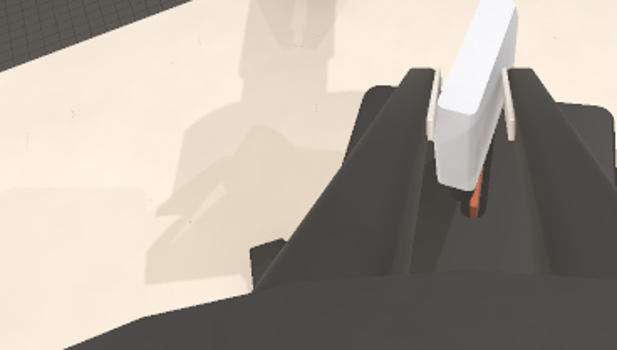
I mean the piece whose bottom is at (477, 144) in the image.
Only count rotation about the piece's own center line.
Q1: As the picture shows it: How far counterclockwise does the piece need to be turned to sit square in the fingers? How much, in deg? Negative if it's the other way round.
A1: +17

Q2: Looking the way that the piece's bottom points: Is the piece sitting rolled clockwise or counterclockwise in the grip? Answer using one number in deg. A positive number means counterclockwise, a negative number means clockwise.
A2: -17

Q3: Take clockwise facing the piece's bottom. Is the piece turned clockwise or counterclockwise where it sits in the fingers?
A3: counterclockwise

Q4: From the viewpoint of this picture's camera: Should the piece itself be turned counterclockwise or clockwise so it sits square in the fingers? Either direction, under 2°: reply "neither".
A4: counterclockwise
